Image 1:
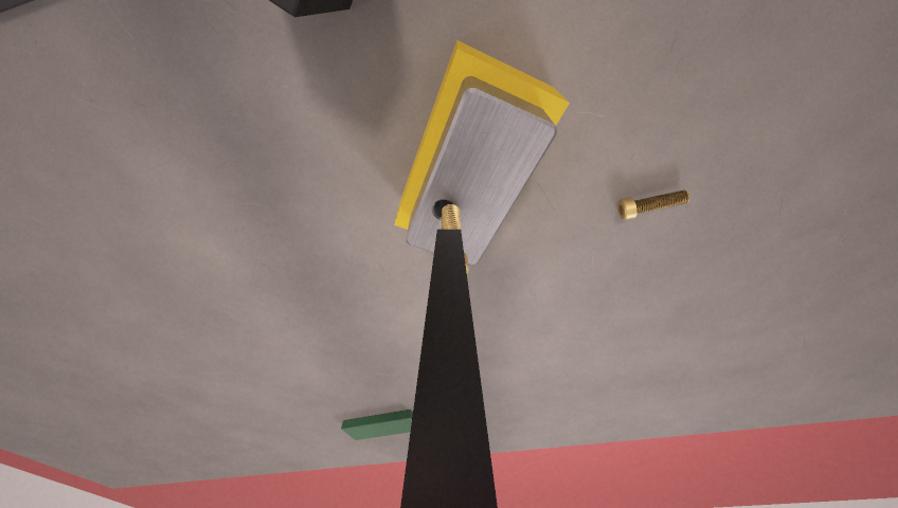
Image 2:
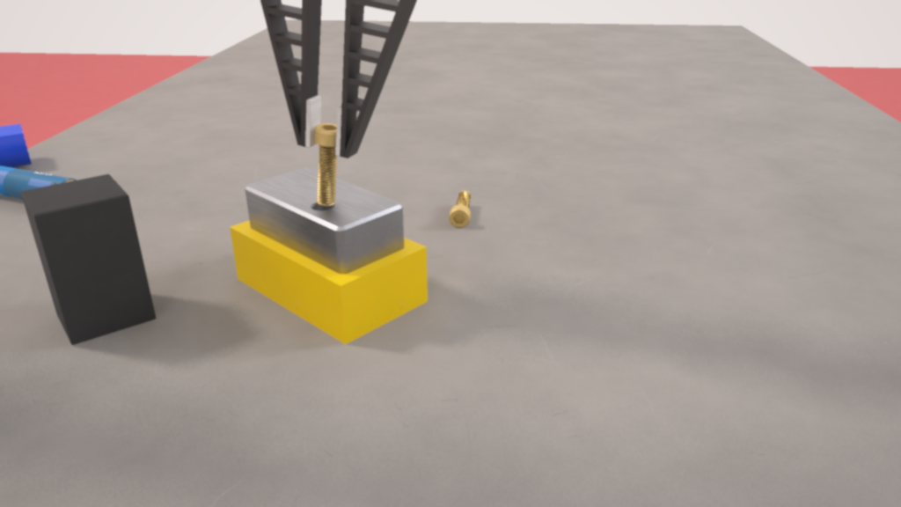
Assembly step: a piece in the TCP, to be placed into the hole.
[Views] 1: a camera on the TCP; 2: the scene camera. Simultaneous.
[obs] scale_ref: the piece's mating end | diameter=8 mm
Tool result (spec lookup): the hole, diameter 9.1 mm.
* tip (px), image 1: (450, 211)
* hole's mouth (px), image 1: (443, 210)
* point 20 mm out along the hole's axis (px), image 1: (442, 237)
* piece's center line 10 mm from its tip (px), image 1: (450, 226)
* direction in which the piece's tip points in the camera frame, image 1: [0.00, -0.72, 0.69]
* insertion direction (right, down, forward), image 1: [0.01, -0.63, 0.78]
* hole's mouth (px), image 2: (322, 206)
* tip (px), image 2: (326, 202)
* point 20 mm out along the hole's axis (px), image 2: (318, 162)
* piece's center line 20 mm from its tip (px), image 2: (327, 159)
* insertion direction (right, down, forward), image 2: [0.00, 0.89, 0.45]
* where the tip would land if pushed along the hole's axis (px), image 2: (326, 203)
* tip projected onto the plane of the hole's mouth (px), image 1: (450, 210)
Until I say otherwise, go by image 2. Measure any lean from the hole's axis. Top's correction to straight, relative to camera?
3° away from the camera.
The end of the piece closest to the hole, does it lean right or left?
It leans left.
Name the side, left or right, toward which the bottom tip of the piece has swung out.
left
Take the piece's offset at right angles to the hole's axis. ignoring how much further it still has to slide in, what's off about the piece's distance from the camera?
it's too far
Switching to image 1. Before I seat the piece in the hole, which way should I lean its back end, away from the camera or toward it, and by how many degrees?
Toward the camera, by 7 degrees.
